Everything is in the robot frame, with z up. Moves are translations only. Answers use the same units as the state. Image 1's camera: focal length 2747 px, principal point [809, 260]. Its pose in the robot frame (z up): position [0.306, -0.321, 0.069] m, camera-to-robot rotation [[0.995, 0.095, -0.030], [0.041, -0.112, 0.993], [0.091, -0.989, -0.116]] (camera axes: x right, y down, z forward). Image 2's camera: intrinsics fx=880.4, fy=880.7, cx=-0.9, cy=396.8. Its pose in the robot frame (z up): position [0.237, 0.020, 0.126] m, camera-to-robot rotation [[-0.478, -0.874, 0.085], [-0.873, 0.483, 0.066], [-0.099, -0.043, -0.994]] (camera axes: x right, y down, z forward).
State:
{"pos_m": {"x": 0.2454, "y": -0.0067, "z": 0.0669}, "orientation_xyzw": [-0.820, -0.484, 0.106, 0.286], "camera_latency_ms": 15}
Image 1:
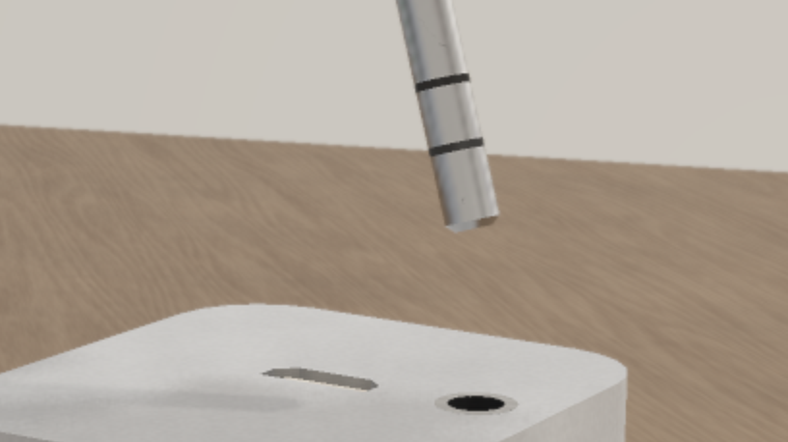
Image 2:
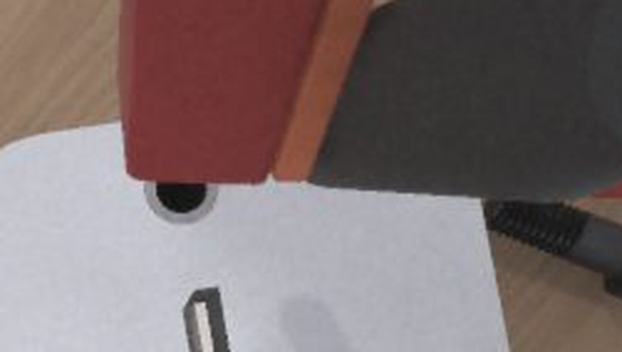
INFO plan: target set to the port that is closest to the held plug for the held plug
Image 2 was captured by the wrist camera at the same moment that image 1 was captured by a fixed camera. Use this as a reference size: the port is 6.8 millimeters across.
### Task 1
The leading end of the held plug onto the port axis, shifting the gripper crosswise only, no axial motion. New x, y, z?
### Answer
{"x": 0.2459, "y": -0.0053, "z": 0.0671}
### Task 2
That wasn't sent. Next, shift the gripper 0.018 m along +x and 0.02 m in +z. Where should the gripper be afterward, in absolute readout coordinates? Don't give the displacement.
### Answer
{"x": 0.2634, "y": -0.0067, "z": 0.0869}
